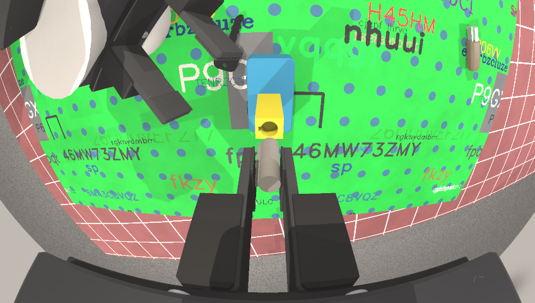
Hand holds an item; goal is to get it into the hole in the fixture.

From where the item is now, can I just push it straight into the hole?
Yes. It's lined up and straight, so guide it straight in.
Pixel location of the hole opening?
[269, 129]
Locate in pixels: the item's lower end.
[269, 145]
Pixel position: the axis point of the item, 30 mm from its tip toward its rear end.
[269, 184]
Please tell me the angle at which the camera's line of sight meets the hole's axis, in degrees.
27.8°
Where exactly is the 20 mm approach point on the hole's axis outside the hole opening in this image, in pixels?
[269, 147]
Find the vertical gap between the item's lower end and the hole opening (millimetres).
17.8 mm
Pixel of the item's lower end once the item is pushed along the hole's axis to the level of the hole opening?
[269, 129]
